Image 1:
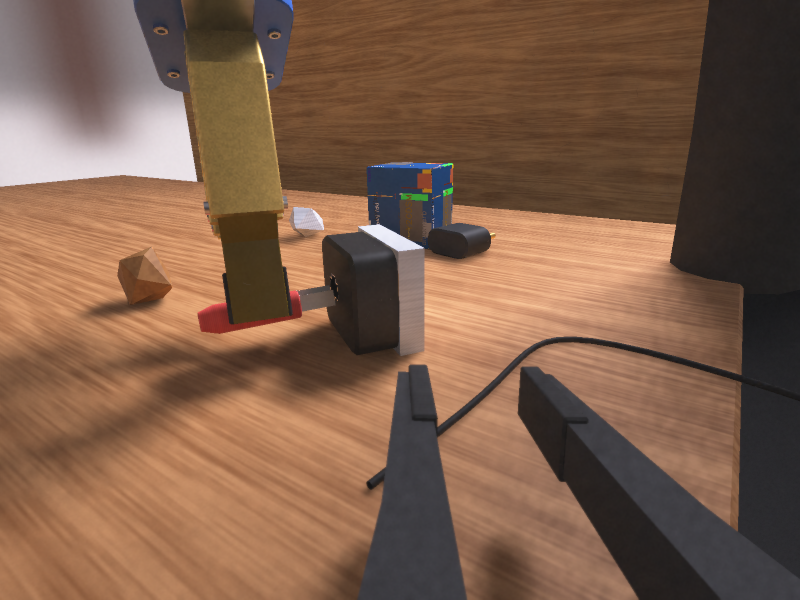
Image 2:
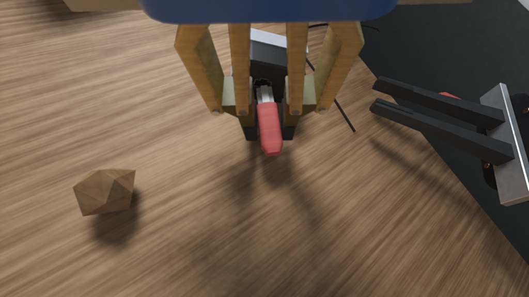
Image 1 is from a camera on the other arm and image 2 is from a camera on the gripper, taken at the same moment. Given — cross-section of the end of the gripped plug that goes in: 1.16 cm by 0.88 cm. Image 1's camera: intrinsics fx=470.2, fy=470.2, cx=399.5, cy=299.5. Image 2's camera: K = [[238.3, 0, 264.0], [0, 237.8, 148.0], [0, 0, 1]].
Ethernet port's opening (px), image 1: (334, 288)
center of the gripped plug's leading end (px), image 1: (330, 297)
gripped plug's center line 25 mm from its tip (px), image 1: (272, 308)
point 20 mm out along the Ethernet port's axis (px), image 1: (288, 295)
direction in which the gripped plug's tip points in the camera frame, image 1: [0.88, -0.18, 0.43]
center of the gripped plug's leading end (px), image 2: (263, 89)
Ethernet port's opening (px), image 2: (262, 84)
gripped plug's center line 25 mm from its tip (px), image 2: (268, 118)
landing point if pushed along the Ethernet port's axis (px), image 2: (263, 87)
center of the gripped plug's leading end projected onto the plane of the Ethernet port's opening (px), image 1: (336, 296)
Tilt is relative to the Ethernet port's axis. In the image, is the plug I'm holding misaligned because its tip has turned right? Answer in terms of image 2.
No
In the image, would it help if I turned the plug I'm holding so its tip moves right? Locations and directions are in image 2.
Yes
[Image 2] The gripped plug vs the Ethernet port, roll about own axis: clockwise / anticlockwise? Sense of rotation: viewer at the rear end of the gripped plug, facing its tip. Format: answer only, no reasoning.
anticlockwise
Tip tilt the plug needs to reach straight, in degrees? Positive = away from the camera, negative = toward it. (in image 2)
+1.7°
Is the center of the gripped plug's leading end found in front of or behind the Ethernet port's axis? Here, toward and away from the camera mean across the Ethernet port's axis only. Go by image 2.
behind
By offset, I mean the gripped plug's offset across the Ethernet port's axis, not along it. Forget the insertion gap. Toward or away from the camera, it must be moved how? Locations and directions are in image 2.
Toward the camera
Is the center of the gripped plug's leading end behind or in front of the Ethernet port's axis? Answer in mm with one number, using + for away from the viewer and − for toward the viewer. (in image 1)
-1.0
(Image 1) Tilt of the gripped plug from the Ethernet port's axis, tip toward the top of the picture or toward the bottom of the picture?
up
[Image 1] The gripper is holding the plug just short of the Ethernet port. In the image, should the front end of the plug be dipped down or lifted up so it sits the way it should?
down
